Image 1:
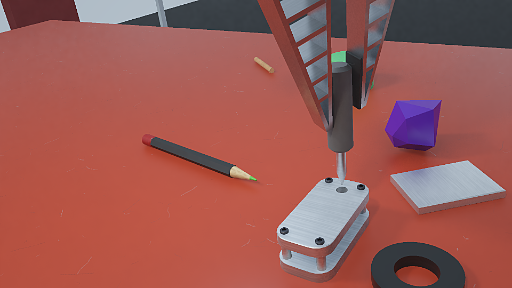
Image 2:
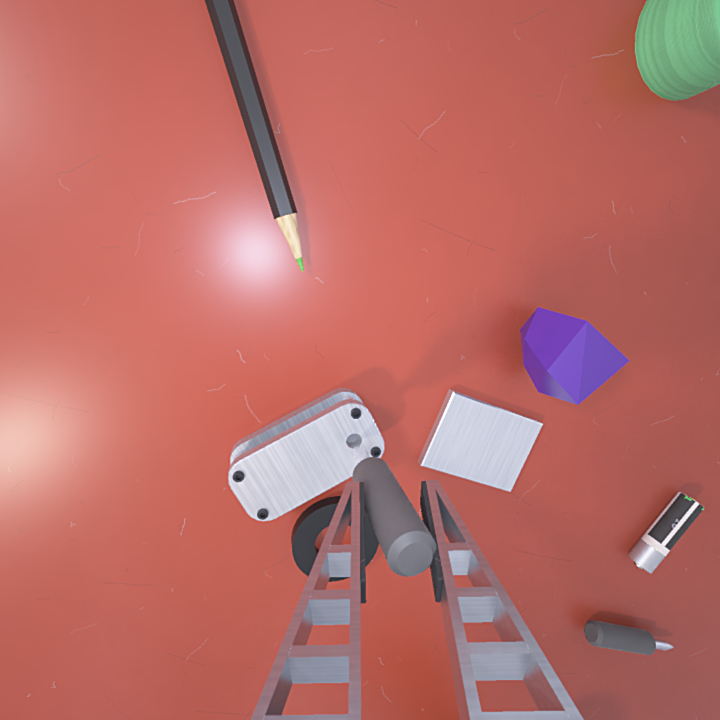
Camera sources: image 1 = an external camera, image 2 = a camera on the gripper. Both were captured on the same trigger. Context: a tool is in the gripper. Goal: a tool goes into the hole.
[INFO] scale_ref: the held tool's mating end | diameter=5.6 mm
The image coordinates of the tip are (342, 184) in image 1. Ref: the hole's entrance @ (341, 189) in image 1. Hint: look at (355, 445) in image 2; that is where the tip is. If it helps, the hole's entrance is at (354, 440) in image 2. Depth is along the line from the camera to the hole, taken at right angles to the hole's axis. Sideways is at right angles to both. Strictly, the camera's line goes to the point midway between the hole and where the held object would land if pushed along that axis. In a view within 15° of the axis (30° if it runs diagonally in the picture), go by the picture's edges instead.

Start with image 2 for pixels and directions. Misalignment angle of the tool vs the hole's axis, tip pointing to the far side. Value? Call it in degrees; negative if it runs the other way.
0

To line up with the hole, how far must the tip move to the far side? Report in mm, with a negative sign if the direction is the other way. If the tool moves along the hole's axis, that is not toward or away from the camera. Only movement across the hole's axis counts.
-0.3
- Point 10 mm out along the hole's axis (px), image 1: (341, 175)
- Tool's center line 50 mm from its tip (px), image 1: (339, 104)
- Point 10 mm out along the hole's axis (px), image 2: (359, 451)
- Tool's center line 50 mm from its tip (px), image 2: (390, 512)
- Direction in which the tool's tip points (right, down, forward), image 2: [-0.22, -0.23, 0.95]
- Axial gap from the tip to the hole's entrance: 3.7 mm
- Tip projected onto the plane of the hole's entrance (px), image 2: (354, 441)
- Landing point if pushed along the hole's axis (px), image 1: (342, 190)
